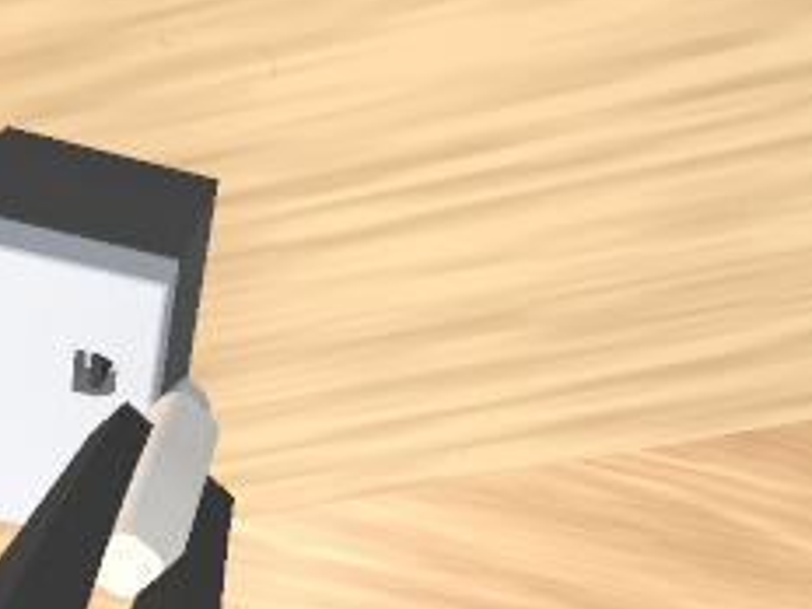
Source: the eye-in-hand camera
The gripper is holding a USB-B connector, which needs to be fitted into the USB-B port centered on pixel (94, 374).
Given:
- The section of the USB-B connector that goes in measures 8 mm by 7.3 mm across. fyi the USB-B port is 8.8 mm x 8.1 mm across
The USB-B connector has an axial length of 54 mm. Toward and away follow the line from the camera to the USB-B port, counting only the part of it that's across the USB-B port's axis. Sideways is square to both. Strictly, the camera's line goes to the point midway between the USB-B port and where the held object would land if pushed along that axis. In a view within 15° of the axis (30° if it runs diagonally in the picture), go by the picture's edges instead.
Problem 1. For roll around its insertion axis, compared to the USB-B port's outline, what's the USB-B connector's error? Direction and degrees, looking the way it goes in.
Clockwise 34.6°

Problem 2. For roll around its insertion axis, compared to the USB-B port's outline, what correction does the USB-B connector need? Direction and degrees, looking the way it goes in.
Counterclockwise 34.6°

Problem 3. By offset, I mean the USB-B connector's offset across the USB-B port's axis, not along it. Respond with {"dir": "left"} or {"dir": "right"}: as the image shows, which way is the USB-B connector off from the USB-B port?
{"dir": "right"}

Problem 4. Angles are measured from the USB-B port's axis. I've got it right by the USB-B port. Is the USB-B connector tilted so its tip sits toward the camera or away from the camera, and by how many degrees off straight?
Tip toward the camera, 2.2°

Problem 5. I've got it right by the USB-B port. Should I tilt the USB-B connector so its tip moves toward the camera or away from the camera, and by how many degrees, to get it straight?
Tip away from the camera, 2.2°

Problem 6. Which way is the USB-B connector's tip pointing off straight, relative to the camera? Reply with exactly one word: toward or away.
toward
